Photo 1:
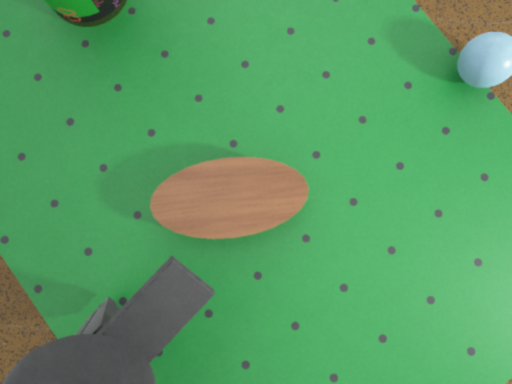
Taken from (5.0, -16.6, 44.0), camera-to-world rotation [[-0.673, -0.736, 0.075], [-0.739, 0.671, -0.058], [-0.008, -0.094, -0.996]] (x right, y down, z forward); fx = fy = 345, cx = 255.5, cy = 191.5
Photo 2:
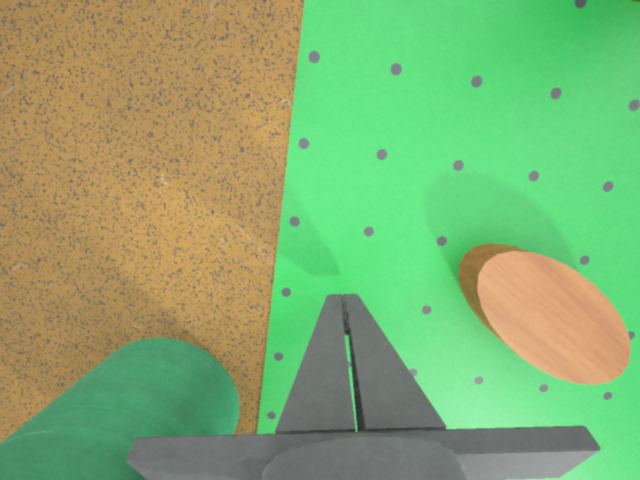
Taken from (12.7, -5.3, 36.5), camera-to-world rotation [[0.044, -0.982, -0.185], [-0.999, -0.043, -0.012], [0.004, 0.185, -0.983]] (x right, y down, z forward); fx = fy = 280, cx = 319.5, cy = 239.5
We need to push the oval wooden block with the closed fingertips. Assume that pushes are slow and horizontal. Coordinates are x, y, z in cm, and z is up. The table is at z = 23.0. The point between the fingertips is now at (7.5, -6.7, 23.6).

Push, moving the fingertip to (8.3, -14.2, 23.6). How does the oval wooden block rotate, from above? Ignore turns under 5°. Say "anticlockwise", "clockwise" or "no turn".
clockwise

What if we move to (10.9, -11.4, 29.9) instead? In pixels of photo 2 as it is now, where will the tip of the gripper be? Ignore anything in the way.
(562, 272)
